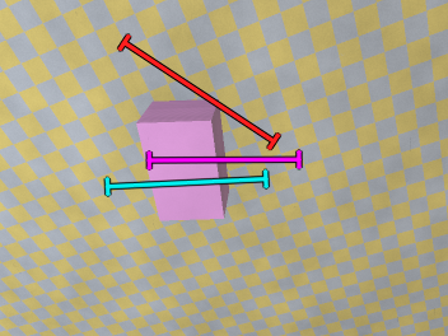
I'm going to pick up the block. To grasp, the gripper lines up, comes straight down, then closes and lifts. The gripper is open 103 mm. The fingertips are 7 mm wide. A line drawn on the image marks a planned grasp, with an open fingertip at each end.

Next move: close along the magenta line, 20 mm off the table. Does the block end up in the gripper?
Yes.
